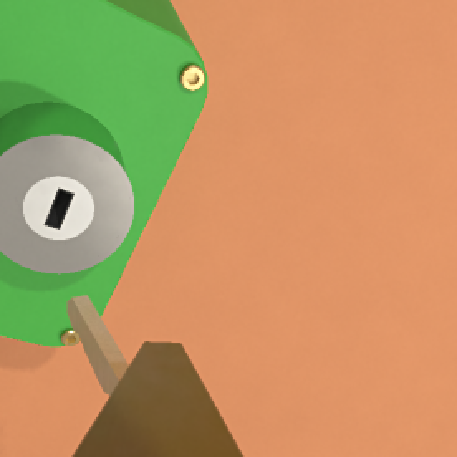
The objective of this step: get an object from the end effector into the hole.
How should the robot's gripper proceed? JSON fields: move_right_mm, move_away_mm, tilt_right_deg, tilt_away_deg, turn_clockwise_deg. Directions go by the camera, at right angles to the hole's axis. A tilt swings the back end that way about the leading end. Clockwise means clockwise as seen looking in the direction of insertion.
{"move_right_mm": 0.9, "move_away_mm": -0.1, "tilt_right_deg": -11, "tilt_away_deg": 1, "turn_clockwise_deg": 22}

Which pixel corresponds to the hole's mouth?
[59, 209]

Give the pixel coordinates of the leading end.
[74, 306]

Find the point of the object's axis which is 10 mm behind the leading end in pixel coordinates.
[93, 339]

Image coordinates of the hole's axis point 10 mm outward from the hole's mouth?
[64, 237]

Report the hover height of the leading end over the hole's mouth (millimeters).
32

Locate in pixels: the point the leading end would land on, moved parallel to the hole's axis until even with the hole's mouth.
[54, 210]

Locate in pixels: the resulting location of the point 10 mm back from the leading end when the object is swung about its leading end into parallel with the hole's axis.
[82, 343]
